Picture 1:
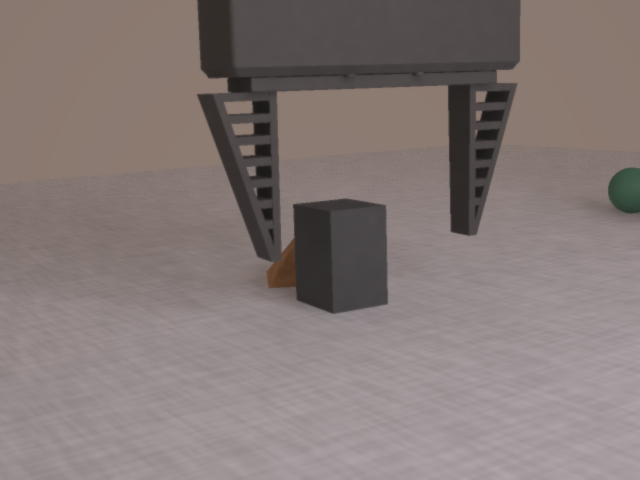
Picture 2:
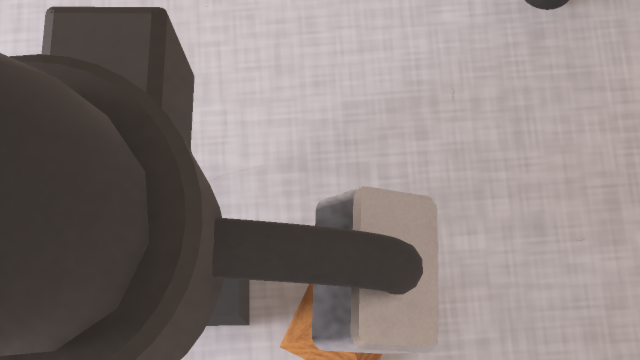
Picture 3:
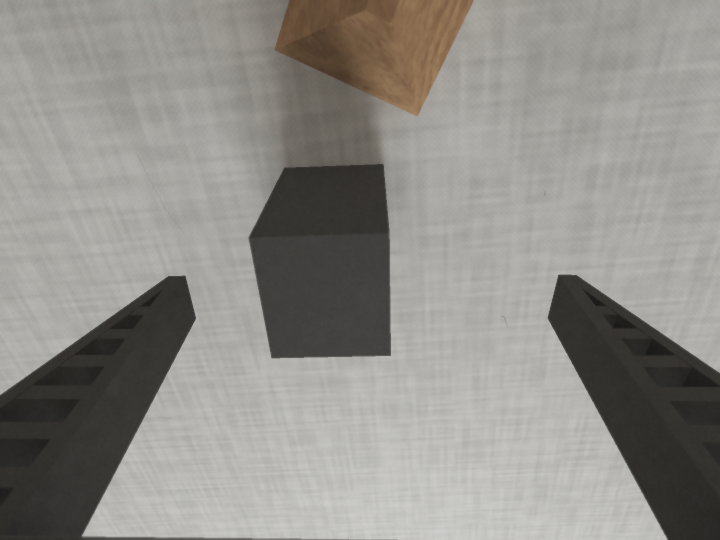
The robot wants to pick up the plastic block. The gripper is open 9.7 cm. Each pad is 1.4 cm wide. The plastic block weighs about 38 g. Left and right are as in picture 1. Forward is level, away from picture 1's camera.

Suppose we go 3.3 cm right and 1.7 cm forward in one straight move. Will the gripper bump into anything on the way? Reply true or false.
true
